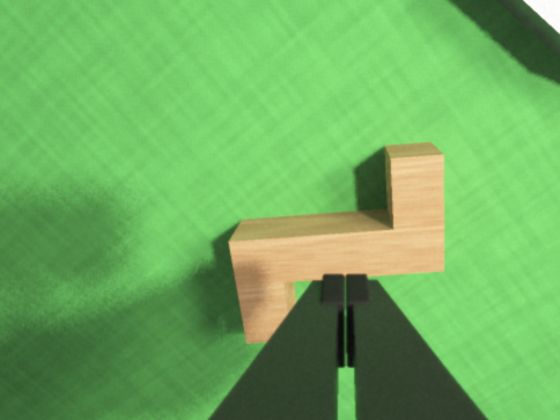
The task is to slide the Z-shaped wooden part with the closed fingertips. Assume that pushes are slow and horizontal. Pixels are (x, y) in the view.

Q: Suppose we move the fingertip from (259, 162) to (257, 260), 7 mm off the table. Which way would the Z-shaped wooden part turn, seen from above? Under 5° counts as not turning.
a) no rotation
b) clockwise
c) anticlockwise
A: c
